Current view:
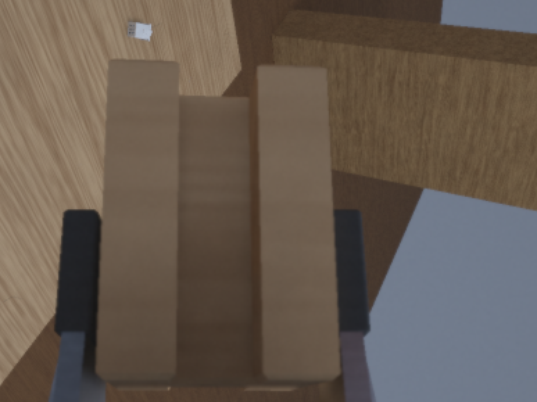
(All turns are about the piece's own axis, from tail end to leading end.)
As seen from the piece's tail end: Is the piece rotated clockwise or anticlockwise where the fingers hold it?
Clockwise

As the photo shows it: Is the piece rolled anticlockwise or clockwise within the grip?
Clockwise
